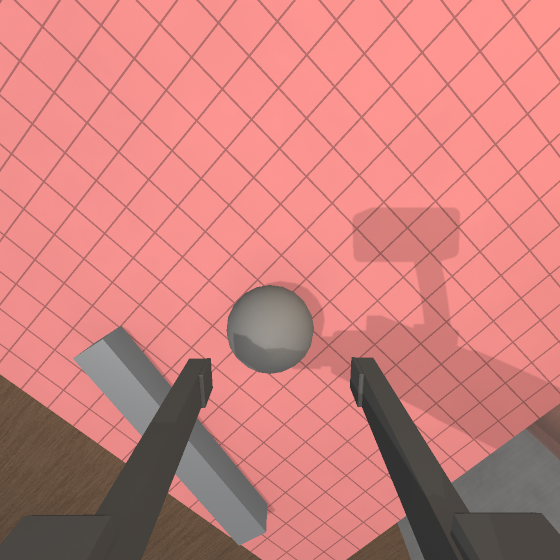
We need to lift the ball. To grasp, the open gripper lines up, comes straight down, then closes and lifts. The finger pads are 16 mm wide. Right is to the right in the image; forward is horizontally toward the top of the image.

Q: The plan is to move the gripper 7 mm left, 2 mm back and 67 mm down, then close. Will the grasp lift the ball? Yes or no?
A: Yes

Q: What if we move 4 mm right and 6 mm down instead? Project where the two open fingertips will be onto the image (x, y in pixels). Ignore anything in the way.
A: [224, 366] and [356, 365]

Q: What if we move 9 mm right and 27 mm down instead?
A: [238, 346] and [354, 345]

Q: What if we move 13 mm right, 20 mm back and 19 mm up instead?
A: [234, 439] and [388, 438]

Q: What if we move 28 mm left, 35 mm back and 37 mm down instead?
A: [183, 390] and [287, 390]
